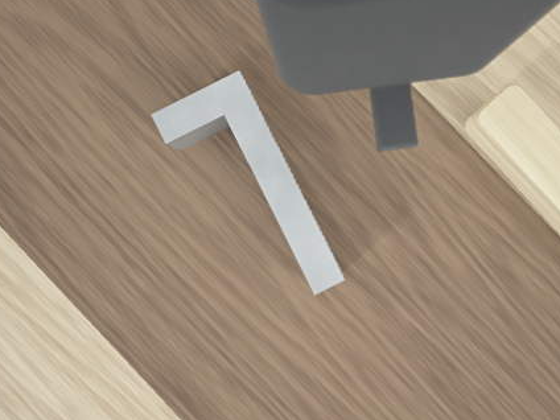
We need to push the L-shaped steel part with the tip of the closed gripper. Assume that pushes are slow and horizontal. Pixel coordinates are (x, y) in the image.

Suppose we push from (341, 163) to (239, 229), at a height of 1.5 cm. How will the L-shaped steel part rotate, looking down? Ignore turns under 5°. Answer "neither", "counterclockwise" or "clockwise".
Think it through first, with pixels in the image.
In the image, it goes mostly left.
The center of mass is at (260, 169).
The push's line passes below the center of mass.
Pushing left, below the center of mass, turns it clockwise.
Answer: clockwise
